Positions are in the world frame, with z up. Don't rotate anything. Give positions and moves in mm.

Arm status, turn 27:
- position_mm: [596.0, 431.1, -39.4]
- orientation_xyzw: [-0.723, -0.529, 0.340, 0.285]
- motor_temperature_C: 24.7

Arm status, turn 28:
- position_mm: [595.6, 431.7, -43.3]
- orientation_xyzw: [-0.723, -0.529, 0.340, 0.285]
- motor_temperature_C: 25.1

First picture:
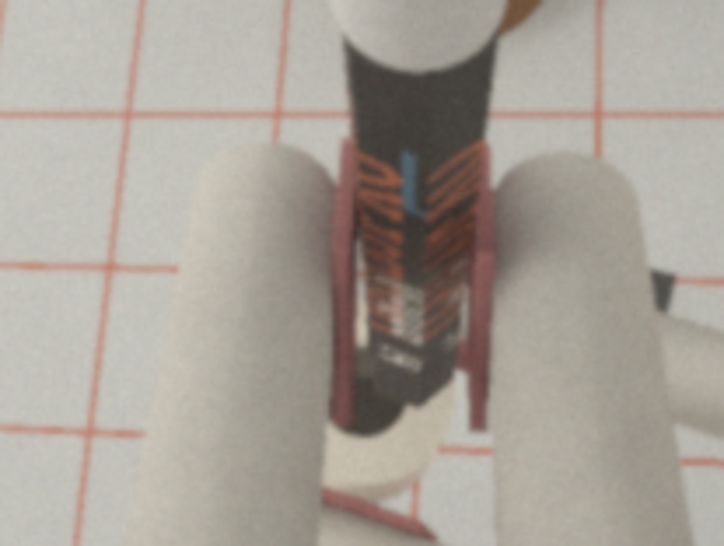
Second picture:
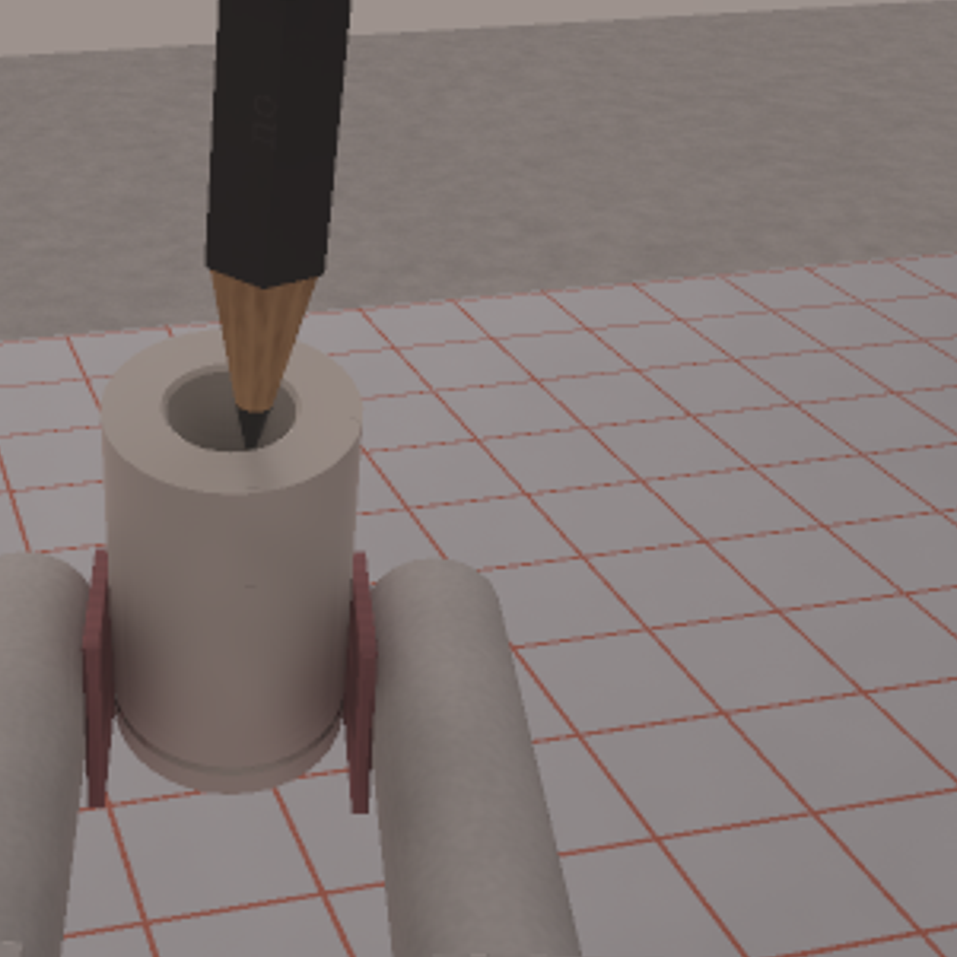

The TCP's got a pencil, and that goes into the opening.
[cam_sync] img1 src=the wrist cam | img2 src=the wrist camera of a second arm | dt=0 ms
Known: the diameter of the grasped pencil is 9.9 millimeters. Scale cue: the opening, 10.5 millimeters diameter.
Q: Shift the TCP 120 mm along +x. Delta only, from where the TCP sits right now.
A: [120.0, 0.0, 0.0]
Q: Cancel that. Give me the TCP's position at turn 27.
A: [596.0, 431.1, -39.4]
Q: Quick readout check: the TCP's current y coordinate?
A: 431.7 mm
